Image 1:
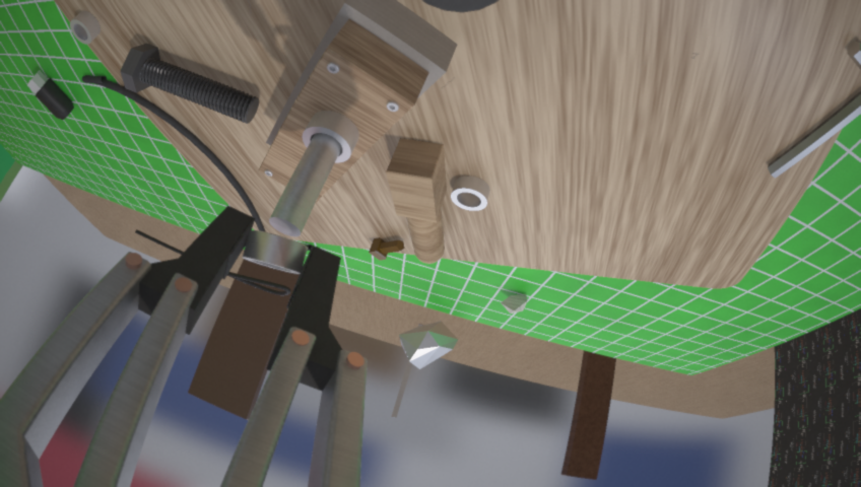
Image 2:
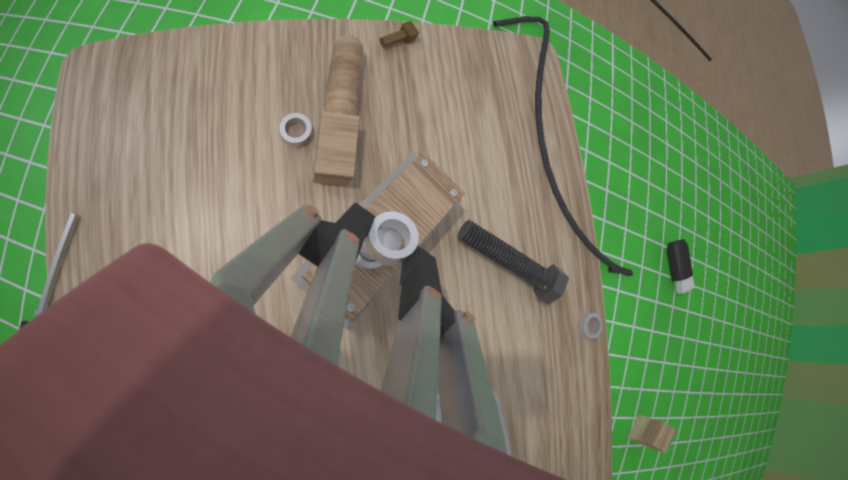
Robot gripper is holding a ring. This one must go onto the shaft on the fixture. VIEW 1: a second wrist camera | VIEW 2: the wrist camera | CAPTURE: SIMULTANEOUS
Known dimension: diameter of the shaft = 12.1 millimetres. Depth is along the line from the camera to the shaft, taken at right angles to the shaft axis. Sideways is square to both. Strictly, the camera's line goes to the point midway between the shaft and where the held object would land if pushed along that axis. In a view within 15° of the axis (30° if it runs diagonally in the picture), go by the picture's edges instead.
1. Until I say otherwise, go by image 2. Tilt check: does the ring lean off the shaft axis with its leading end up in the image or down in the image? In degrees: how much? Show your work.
Leading end at [389, 242]
10 mm back along its center line: [394, 233]
If it were straight, that would be at [395, 240]
The difference has a component of 6.8 px up in the image
At about 2.49 px/mm, that's 6.8 / 2.49 = 2.7 mm
Its rear end leans asin(2.7 / 10) = 16° that way, so its leading end points down in the image
=> 16 deg down

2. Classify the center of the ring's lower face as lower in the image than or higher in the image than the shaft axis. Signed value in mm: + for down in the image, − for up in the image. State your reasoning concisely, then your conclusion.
Leading end at [389, 242], shaft at [388, 241]
Gap along the axis ≈ 5.5 mm
Pushed straight on, it lands at [385, 244]
Its miss has a component of 3.2 px down in the image
Scale that way ≈ 2.29 px/mm
Offset = 3.2 / 2.29 = 1.4 mm
=> 1.4

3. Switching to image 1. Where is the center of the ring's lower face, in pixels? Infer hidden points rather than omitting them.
[278, 239]

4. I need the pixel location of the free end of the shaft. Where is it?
[284, 227]

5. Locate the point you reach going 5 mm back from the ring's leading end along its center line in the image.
[274, 253]

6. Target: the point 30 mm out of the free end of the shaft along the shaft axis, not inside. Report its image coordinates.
[248, 306]

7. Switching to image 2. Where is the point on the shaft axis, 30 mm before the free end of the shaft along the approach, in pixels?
[407, 232]

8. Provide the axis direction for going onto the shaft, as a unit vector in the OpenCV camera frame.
[-0.32, 0.11, 0.94]

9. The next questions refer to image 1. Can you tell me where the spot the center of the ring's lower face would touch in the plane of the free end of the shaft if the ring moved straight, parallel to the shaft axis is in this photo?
[285, 225]

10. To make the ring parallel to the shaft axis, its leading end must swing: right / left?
right

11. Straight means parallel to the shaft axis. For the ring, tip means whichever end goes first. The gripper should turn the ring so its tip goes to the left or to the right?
So the tip goes to the right.
